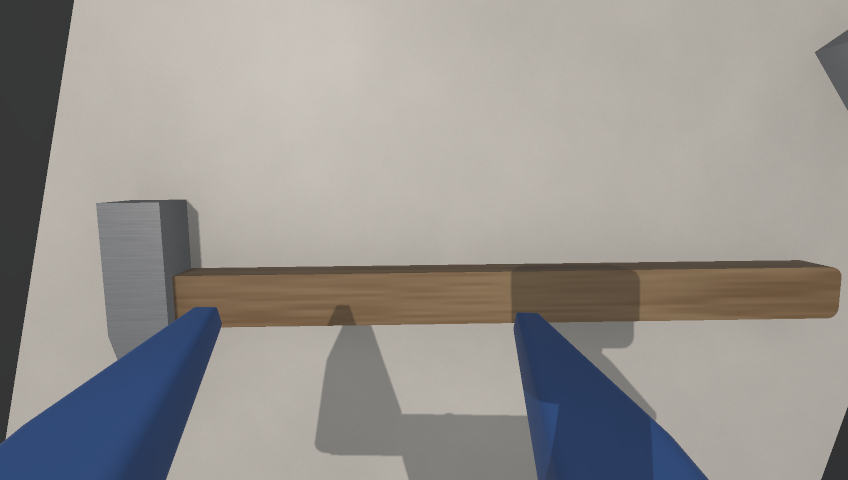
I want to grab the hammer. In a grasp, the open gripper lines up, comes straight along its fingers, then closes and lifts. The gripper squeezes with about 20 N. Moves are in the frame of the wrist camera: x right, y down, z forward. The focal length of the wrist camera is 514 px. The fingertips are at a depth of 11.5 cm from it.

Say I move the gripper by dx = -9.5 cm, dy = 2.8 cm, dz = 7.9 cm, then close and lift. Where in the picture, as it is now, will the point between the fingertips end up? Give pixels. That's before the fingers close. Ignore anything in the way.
(140, 360)

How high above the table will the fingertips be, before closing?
1.7 cm

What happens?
It's held firmly, and lifts cleanly.

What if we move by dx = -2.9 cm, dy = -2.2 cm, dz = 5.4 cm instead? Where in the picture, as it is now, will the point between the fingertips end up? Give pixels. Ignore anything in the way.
(296, 226)

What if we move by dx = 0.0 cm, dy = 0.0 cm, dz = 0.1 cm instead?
(368, 317)

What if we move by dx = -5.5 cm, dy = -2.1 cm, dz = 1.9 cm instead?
(165, 228)

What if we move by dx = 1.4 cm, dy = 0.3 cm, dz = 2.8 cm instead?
(428, 314)
